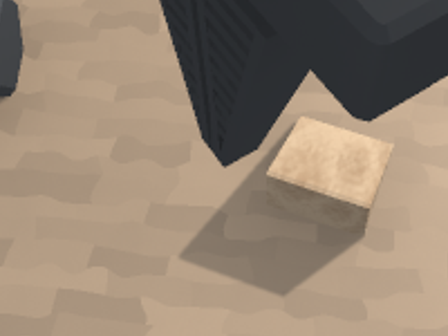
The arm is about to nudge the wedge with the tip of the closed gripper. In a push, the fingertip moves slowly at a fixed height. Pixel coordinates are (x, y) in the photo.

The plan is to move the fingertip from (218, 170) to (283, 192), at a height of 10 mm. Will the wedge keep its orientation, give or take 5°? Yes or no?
No
